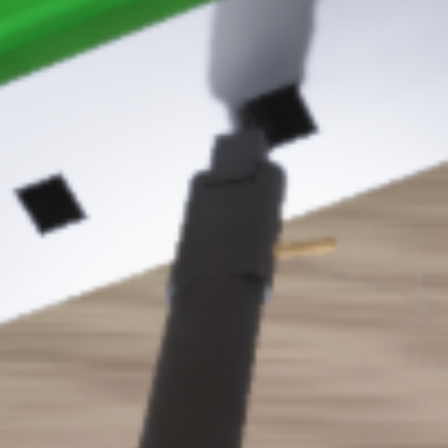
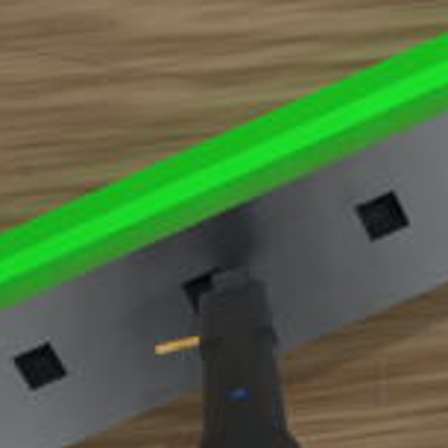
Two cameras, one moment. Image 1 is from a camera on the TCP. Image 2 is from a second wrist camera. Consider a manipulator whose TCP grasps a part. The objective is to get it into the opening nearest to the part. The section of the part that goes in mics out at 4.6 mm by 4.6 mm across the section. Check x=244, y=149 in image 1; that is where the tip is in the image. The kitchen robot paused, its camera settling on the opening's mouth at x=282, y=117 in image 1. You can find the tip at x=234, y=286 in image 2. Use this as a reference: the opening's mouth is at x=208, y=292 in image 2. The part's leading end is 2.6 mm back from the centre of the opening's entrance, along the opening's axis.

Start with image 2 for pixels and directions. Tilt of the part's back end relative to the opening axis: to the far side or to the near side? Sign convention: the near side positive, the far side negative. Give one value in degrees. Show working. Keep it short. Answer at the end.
If it were straight, the part would be seen about 27° from end-on
It's seen about 20° from end-on
Its back end leans 27 - 20 = 7° to the near side, so its tip points to the far side
Answer: +7
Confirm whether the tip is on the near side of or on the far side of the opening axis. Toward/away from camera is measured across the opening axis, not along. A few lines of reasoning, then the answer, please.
Image 2: tip at x=234, y=286, opening at x=208, y=292
Image 1: tip at x=244, y=149, opening at x=282, y=117
Let g be the gap along the axis, d the offset away from image 2's camera, and s the offset to the right in image 2
s ≈ 3.3 mm
In image 2 it looks -0.7 mm out along the axis: 0.46 g + 0.89 d - 0.01 s = -0.7
In image 1 it looks 3.7 mm out along the axis: 0.47 g - 0.86 d + 0.21 s = 3.7
Solving: g = 2.6 mm, d = -2.1 mm
Answer: near side
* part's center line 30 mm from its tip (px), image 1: x=205, y=361
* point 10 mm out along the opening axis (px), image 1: x=270, y=169
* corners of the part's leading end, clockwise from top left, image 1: x=214, y=132, x=262, y=126, x=274, y=166, x=227, y=173
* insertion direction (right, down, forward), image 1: [0.06, -0.64, 0.77]
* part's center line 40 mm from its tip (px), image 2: x=243, y=411
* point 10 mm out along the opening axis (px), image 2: x=210, y=329
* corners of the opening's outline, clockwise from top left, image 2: x=182, y=284, x=218, y=268, x=235, y=300, x=199, y=316
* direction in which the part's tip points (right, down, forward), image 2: [-0.06, -0.30, 0.95]
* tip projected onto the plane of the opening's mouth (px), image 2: x=233, y=277
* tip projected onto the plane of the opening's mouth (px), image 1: x=247, y=137
